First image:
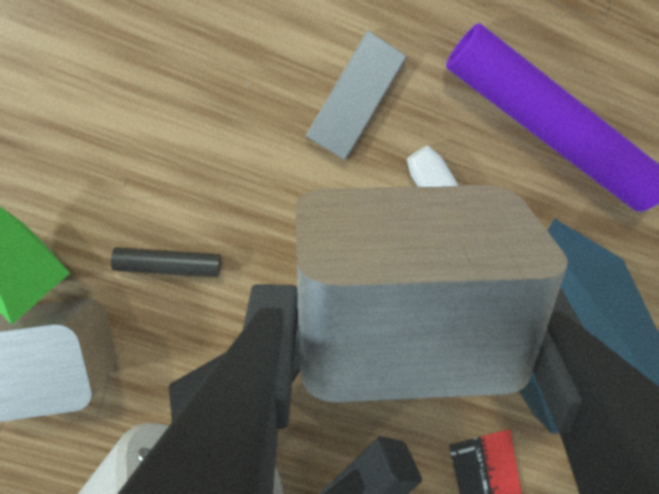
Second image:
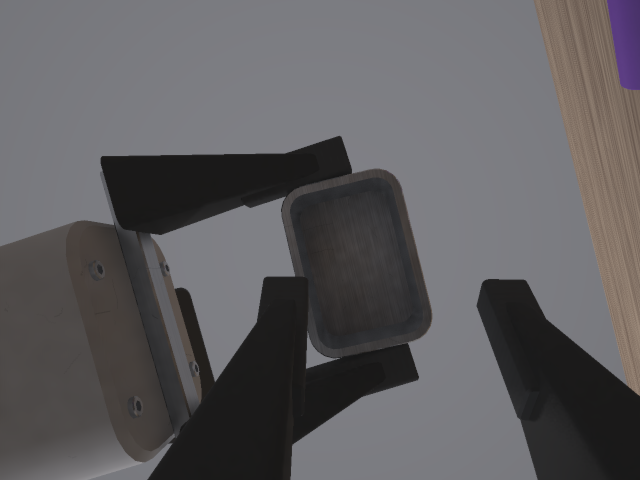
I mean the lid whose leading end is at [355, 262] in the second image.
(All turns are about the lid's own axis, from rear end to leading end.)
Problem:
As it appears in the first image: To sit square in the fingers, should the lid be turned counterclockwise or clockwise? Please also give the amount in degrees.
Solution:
clockwise, 4.3°

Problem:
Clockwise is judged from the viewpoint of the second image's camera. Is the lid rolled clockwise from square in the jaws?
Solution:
yes

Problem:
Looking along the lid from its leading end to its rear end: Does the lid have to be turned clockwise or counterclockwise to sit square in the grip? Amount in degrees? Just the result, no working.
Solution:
counterclockwise, 4.3°

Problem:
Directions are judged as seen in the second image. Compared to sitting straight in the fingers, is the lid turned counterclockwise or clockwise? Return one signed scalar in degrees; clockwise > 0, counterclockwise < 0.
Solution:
4.3
